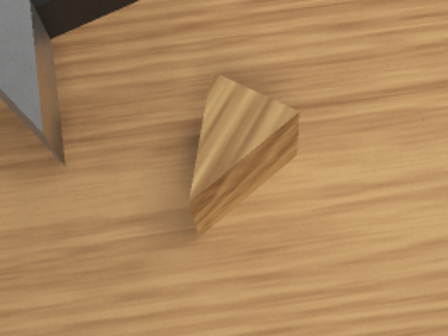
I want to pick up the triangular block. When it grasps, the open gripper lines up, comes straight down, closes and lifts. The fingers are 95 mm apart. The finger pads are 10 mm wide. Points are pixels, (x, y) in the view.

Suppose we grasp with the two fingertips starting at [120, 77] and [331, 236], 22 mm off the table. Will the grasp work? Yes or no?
Yes
